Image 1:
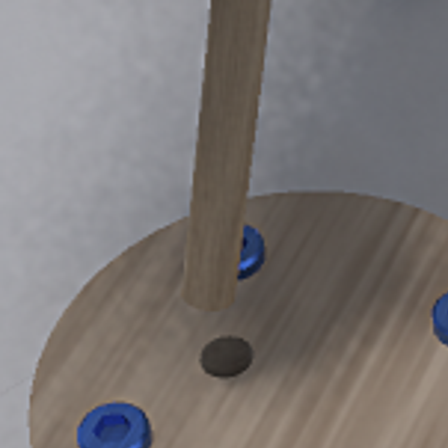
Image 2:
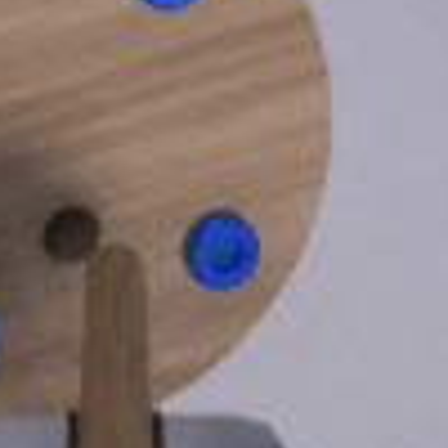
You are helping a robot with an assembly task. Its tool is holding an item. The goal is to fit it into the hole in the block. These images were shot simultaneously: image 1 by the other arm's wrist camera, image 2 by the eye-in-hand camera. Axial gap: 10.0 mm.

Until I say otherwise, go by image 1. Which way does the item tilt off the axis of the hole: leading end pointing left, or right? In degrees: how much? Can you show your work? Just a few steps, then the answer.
Leading end at (208, 295)
30 mm back along its center line: (240, 5)
If it were straight, that would be at (155, 53)
The difference has a component of 95.6 px right
At about 12.32 px/mm, that's 95.6 / 12.32 = 7.8 mm
Its rear end leans asin(7.8 / 30) = 15° that way, so its leading end points left
=> Left, 15°

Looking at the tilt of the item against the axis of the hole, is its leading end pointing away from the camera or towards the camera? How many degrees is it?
Towards, 12°

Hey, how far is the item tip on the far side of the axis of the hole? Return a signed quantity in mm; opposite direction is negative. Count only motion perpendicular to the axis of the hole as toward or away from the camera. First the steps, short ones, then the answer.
Image 1: leading end at (208, 295), hole at (226, 356)
Image 2: leading end at (115, 272), hole at (71, 235)
Let g be the gap along the axis, d the offset away from image 1's camera, and s the offset to the right in image 1
s ≈ -0.5 mm
In image 1 it looks 6.0 mm out along the axis: 0.63 g + 0.77 d = 6.0
In image 2 it looks 0.4 mm across the axis (right is positive): -1.0 d - 0.09 s = 0.4
Solving: g = 10.0 mm, d = -0.4 mm
=> -0.4
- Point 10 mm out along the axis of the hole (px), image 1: (212, 291)
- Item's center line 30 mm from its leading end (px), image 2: (115, 412)
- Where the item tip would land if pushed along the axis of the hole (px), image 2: (77, 235)
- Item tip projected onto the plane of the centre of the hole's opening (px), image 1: (222, 360)
